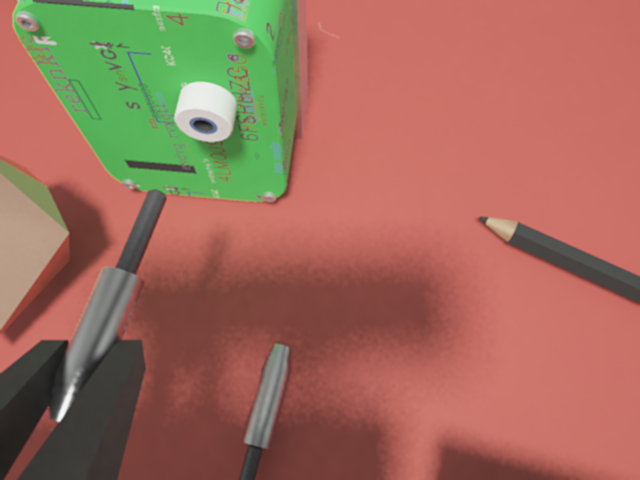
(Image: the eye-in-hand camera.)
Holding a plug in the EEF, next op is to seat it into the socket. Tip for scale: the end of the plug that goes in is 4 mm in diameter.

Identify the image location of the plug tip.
[158, 192]

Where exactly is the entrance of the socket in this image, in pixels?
[203, 125]

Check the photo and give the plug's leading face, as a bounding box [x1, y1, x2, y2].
[151, 189, 165, 196]

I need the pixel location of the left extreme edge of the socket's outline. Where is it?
[193, 122]

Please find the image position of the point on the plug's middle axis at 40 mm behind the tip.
[73, 395]

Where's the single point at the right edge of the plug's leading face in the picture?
[165, 195]

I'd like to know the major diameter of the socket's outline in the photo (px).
21 px

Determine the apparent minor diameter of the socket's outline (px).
11 px

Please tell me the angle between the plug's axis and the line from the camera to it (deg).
67.3°

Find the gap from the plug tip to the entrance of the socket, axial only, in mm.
23.0 mm

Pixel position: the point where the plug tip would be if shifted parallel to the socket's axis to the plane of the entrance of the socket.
[181, 99]

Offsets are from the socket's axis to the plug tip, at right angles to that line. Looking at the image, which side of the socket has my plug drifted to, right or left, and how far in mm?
Left, 5.8 mm

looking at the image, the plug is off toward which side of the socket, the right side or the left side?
the left side

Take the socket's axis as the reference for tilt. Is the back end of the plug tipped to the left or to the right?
left

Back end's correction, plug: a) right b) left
a

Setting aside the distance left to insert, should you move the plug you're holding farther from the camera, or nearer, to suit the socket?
Farther

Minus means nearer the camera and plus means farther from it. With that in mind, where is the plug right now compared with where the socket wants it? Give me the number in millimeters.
-7.4 mm

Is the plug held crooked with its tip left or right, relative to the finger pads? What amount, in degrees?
Right, 13.7°
